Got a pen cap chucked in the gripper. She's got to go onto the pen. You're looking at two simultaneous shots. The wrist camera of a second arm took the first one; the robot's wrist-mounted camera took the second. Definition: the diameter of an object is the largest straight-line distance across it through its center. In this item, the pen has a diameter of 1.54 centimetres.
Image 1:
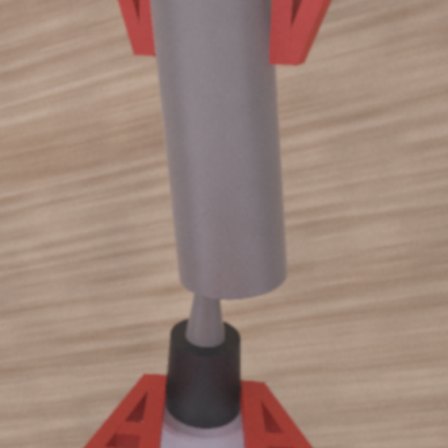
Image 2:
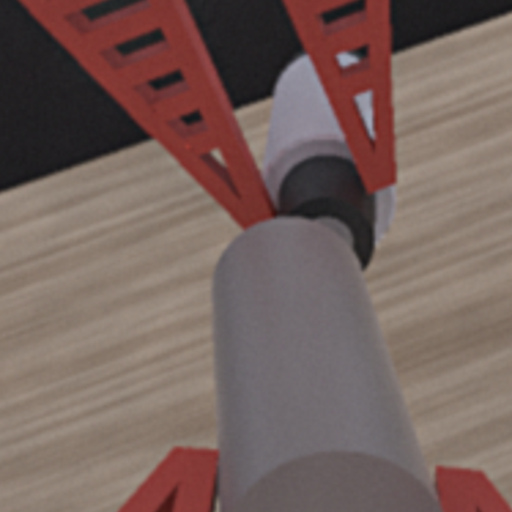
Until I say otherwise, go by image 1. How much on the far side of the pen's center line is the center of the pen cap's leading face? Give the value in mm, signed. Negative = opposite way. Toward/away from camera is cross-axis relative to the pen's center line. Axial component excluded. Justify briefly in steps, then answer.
Image 1: leading end at (232, 274), pen at (207, 288)
Image 2: leading end at (287, 288), pen at (325, 275)
Let g be the gap along the axis, d the offset away from image 1's camera, and s the offset to the right in image 1
s ≈ 4.6 mm
In image 1 it looks 2.9 mm out along the axis: 0.88 g + 0.47 d - 0.01 s = 2.9
In image 2 it looks 1.9 mm out along the axis: 0.44 g + 0.84 d + 0.32 s = 1.9
Solving: g = 4.3 mm, d = -1.7 mm
So: -1.7

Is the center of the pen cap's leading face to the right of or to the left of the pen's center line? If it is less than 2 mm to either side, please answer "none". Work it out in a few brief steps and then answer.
Leading end at (232, 274), pen at (207, 288)
Gap along the axis ≈ 4.2 mm
Pushed straight on, it lands at (231, 294)
Its miss has a component of 24.7 px to the right
Scale that way ≈ 5.33 px/mm
Offset = 24.7 / 5.33 = 4.6 mm
So: right

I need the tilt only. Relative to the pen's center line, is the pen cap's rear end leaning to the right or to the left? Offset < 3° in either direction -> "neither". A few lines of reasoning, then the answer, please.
Leading end at (232, 274)
30 mm back along its center line: (219, 116)
If it were straight, that would be at (240, 116)
The difference has a component of 21.2 px to the left
At about 5.83 px/mm, that's 21.2 / 5.83 = 3.6 mm
Its rear end leans asin(3.6 / 30) = 7° that way, so its leading end points to the right
So: left
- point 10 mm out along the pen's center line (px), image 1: (209, 240)
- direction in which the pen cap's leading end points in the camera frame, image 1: [0.11, 0.97, 0.23]
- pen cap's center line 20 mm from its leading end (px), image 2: (301, 365)
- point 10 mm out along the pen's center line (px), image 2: (324, 310)
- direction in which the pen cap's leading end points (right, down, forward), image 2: [-0.03, -0.19, 0.98]
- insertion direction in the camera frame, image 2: [0.09, -0.21, 0.97]
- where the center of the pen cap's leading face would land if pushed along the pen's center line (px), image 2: (288, 274)

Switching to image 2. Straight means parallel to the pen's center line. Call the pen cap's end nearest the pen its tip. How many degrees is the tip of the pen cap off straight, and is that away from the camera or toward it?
2°, away from the camera
